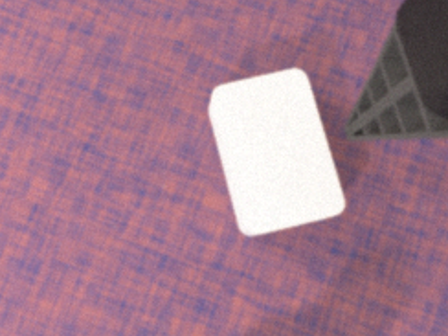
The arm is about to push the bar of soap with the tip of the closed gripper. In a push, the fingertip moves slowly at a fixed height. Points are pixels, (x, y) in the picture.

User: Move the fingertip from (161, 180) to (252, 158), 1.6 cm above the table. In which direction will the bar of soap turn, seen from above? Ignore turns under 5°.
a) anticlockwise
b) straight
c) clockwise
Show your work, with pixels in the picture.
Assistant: In the picture, it goes mostly right.
The center of mass is at (272, 153).
The push's line passes through the center of mass.
Pushing right, through the center of mass, slides it with almost no turn.
Answer: b
